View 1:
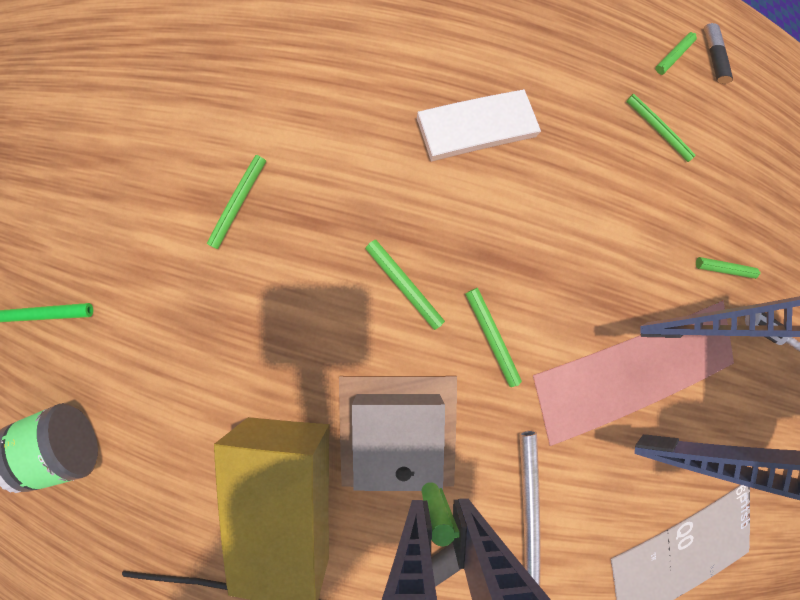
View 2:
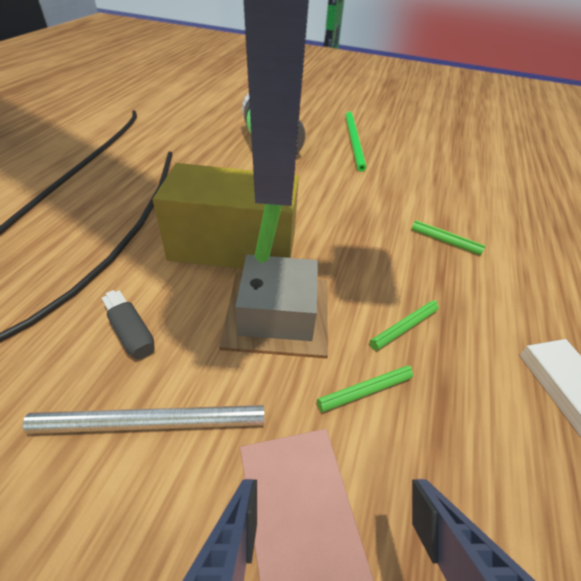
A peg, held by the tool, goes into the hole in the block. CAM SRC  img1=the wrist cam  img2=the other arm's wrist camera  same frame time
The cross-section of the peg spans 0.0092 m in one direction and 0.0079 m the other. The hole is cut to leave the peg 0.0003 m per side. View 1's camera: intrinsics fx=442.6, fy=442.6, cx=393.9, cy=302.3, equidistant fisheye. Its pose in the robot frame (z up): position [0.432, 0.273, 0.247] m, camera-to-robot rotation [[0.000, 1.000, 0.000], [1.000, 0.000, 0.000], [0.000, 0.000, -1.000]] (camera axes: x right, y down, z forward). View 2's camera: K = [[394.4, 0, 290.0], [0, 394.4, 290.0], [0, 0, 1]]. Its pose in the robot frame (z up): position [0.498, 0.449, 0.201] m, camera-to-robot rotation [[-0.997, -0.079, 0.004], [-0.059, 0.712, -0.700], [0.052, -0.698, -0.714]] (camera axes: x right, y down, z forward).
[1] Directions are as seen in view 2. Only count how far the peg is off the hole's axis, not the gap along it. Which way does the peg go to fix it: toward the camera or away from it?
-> Away from the camera, 12 mm.
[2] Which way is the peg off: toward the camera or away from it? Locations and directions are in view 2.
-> Toward the camera, 12 mm.
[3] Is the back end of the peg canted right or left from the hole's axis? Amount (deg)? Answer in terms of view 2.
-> right, 9.6°
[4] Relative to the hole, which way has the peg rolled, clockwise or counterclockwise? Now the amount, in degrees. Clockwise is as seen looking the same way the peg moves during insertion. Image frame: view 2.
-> 0.0°
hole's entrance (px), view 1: (403, 474)
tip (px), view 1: (430, 490)
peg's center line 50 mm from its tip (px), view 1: (440, 526)
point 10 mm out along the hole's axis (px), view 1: (404, 481)
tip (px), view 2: (261, 256)
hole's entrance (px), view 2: (256, 283)
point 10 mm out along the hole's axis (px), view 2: (256, 271)
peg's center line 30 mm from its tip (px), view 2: (272, 210)
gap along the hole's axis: 31 mm
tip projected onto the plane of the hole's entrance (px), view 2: (261, 297)
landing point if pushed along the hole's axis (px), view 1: (425, 465)
